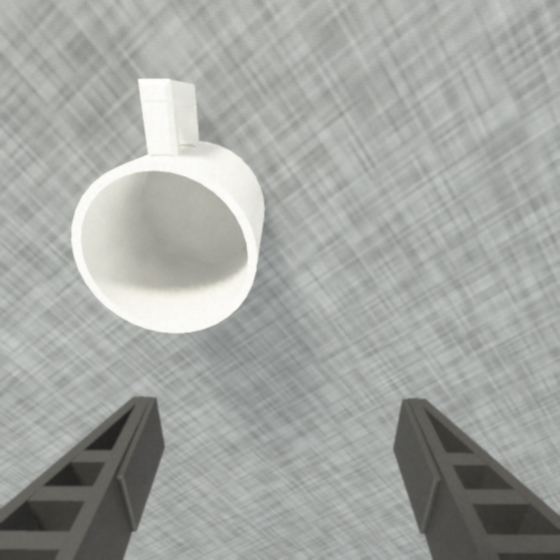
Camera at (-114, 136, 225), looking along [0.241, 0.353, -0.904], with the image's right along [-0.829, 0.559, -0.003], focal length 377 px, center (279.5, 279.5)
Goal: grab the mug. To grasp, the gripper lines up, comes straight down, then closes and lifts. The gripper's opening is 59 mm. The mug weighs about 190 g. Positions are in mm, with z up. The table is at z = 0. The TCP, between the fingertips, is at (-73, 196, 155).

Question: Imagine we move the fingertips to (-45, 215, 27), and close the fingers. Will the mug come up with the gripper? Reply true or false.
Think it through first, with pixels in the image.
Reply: Open fingertips: (208, 295) and (307, 296)
Their height above the table: 27 mm
Way in: a finger hits the mug at (187, 330).
Answer: false

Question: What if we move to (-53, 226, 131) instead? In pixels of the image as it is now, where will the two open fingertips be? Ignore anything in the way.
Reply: (194, 447) and (363, 448)

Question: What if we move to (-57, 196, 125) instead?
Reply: (152, 372) and (329, 373)
